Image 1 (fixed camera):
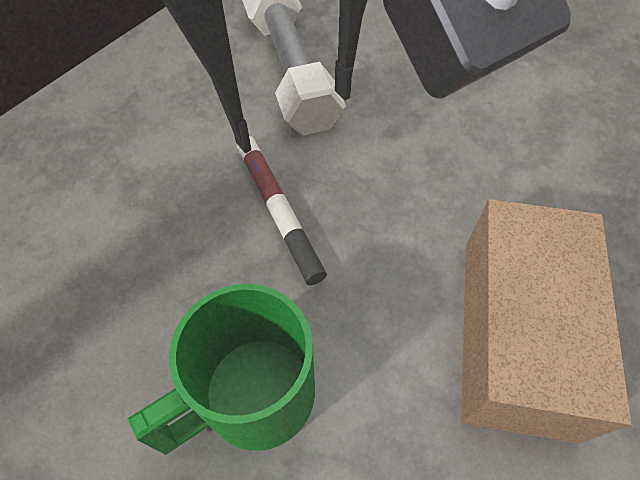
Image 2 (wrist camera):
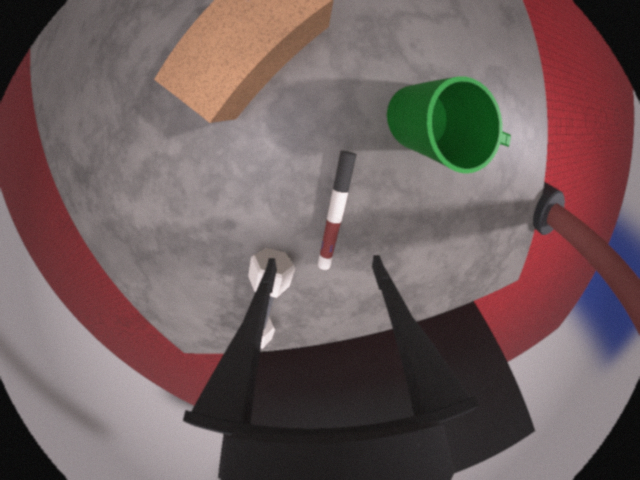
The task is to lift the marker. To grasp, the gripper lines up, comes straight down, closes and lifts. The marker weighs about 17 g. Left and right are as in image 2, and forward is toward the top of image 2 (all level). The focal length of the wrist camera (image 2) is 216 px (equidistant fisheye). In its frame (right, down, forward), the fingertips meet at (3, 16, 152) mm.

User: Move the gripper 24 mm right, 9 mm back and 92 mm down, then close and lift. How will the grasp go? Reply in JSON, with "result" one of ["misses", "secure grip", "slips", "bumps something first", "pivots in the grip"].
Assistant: {"result": "secure grip"}

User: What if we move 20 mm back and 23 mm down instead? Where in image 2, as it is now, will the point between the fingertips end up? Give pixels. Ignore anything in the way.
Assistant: (323, 264)

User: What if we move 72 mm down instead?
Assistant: (321, 216)

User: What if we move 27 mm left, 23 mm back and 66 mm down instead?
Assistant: (295, 239)

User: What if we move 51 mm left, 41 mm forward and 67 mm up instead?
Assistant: (200, 289)

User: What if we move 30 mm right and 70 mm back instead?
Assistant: (355, 319)

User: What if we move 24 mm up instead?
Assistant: (326, 286)

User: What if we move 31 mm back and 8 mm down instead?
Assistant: (323, 285)

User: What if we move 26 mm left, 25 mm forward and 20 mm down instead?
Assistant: (287, 218)
